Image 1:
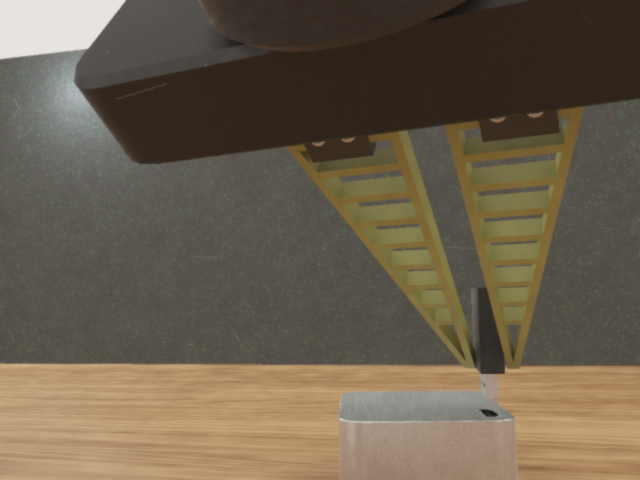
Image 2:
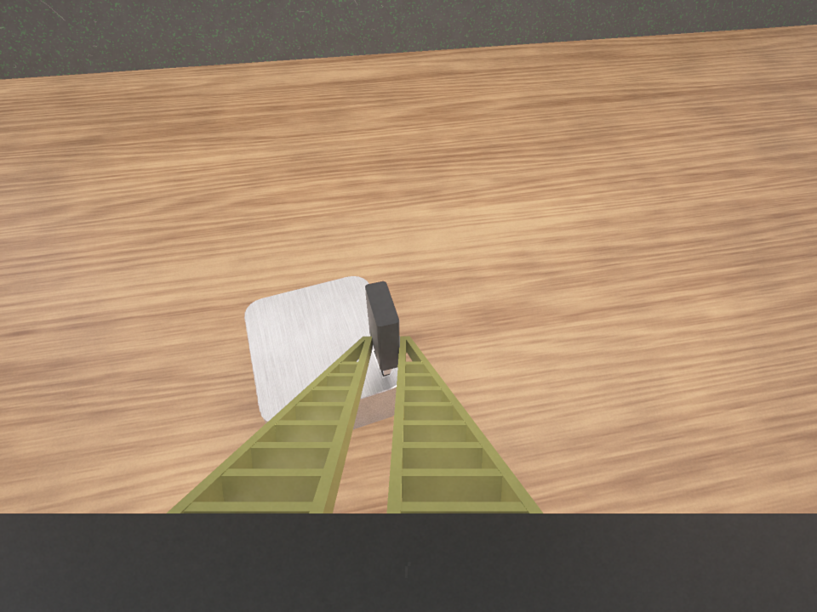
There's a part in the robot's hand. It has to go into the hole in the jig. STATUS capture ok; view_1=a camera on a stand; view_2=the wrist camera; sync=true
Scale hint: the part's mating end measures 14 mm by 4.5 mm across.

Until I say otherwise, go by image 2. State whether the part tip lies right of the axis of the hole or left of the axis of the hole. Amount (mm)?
1 mm right
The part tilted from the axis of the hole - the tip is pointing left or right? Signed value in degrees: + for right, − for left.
0
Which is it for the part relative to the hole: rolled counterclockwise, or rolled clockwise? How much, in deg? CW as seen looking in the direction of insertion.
4 degrees clockwise
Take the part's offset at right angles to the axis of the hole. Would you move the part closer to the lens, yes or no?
No
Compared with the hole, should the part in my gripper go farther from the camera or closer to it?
It should go farther from the camera.
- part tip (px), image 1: (490, 395)
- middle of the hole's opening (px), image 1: (489, 413)
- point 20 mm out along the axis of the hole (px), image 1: (486, 358)
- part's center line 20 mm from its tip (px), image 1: (487, 340)
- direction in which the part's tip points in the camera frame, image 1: [0.02, 1.00, -0.08]
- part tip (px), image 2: (385, 360)
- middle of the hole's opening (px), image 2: (383, 362)
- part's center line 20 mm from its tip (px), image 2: (383, 333)
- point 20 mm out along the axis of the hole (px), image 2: (381, 336)
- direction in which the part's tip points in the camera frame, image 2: [-0.01, 0.63, 0.78]
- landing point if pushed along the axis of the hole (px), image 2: (385, 368)
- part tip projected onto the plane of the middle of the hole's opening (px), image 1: (490, 415)
